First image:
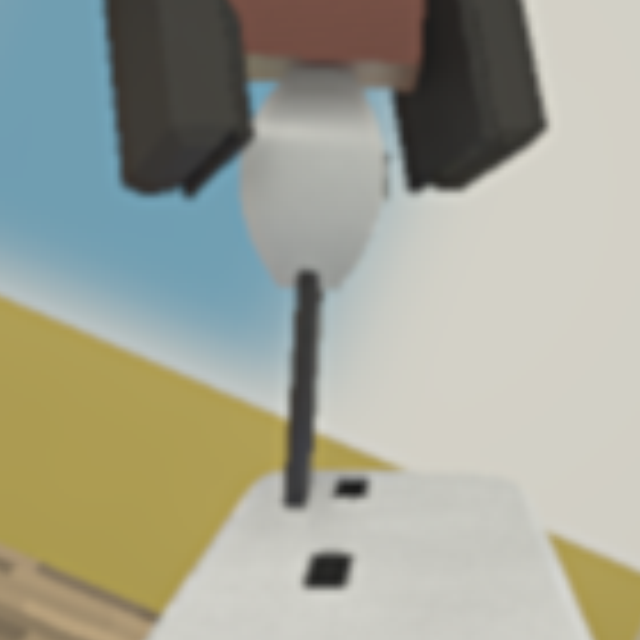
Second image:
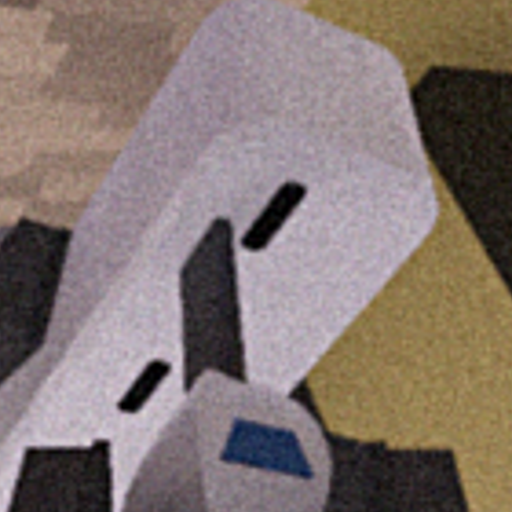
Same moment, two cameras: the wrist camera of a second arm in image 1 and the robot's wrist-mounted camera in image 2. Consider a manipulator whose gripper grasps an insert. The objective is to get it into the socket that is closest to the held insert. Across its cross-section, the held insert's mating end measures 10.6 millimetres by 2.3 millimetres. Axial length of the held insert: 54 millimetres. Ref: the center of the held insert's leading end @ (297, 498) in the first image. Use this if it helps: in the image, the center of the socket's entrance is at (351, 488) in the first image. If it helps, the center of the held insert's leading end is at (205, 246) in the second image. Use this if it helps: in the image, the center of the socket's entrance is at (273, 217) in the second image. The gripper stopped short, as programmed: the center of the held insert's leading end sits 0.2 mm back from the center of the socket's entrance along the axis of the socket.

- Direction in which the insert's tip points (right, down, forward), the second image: [-0.09, -0.59, 0.80]
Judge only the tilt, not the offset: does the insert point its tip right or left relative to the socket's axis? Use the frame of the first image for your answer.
Left
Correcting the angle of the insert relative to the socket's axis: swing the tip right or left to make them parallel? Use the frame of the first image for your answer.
Right
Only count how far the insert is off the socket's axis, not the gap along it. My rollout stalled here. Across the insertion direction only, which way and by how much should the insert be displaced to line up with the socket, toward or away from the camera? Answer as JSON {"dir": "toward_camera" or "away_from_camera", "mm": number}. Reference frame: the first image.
{"dir": "away_from_camera", "mm": 6.9}
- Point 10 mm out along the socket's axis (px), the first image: (353, 386)
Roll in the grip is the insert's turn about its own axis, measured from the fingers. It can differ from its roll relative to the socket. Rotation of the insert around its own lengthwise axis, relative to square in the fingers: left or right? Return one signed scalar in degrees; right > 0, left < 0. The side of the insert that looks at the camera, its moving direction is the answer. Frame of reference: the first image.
-26
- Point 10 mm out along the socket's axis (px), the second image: (279, 286)
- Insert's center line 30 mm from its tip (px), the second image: (221, 494)
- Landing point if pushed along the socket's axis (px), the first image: (297, 500)
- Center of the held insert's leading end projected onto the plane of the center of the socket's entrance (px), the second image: (205, 245)
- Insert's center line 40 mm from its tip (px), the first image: (323, 73)
